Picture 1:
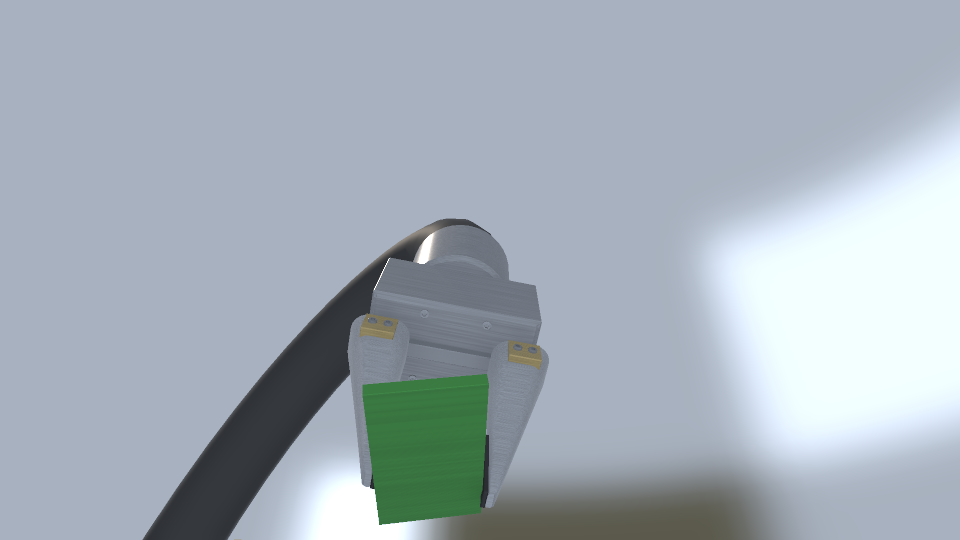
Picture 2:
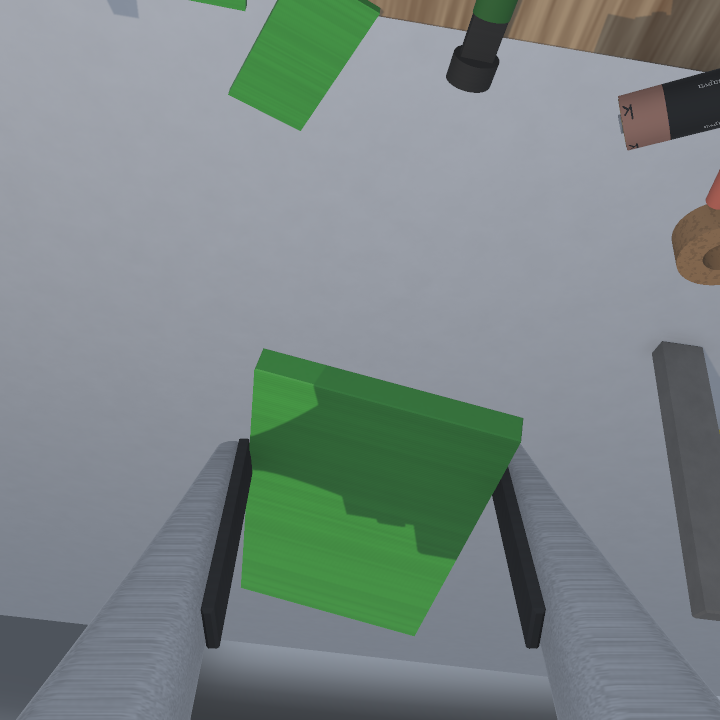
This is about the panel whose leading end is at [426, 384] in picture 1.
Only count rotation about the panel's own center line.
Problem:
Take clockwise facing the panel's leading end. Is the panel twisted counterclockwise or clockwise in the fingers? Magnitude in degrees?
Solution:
Counterclockwise, 13°
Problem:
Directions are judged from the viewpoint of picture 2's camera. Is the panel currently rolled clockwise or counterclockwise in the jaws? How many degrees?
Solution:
Clockwise, 13°
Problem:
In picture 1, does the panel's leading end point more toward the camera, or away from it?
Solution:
Toward
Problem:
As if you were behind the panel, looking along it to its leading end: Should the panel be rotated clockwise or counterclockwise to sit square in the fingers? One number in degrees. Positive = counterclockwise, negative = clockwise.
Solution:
+13
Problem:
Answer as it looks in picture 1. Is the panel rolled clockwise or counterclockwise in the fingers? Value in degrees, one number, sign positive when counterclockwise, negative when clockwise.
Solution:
+13
